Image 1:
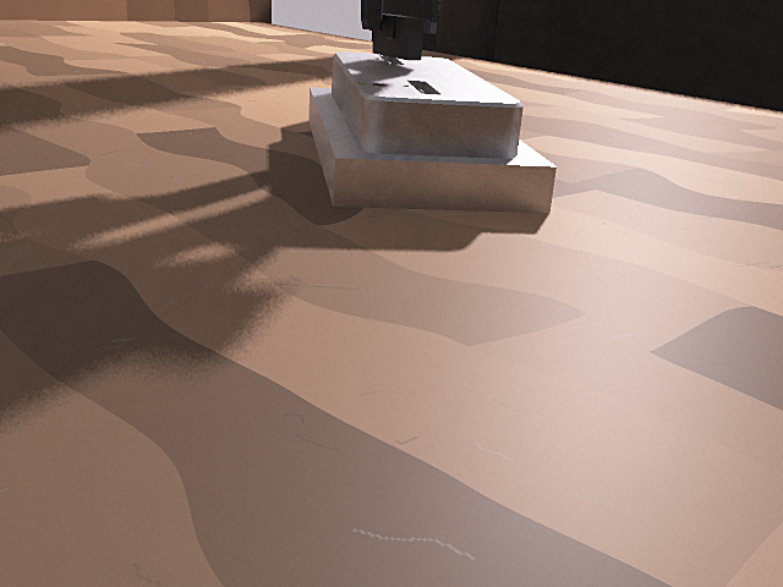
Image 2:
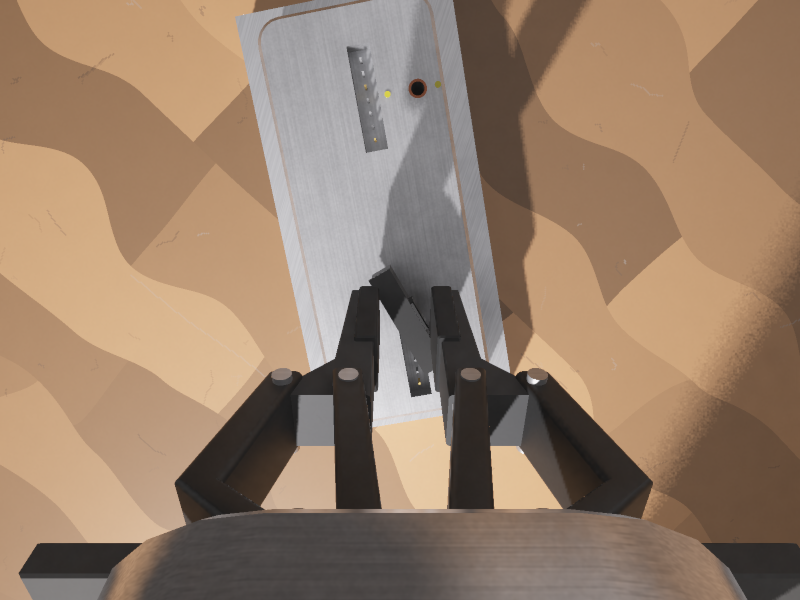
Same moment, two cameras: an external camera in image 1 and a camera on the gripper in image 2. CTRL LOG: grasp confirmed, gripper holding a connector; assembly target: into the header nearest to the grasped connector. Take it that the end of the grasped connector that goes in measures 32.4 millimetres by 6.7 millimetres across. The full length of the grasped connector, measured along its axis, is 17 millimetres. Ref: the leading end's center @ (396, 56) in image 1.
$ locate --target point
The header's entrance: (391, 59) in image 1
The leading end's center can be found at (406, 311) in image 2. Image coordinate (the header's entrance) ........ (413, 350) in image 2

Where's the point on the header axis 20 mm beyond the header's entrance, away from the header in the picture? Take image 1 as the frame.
(394, 13)
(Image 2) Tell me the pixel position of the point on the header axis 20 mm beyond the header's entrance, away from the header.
(414, 366)
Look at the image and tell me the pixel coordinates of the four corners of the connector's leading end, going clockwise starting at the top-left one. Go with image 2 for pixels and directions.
(372, 274), (390, 264), (438, 346), (421, 356)
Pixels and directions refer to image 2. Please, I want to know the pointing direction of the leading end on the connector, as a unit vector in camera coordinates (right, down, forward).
[0.00, -0.18, 0.98]
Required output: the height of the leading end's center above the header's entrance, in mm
3 mm
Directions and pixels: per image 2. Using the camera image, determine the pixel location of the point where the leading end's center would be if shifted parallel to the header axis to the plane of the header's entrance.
(405, 309)
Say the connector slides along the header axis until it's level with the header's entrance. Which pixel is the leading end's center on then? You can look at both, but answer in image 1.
(395, 63)
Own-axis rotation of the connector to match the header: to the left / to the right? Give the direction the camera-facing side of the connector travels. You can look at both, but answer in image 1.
Left
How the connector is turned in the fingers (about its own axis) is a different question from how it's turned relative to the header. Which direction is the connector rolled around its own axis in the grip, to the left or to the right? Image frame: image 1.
Right
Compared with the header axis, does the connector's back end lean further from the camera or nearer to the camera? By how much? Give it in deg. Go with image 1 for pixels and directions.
Further, 1 degree
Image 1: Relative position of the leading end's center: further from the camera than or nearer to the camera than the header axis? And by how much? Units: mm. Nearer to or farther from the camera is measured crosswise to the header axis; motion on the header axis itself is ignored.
Nearer, 14 mm
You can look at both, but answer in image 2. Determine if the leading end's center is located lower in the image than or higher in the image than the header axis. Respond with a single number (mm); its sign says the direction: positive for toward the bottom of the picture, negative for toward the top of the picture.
-14
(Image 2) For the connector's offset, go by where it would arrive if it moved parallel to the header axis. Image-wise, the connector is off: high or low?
High
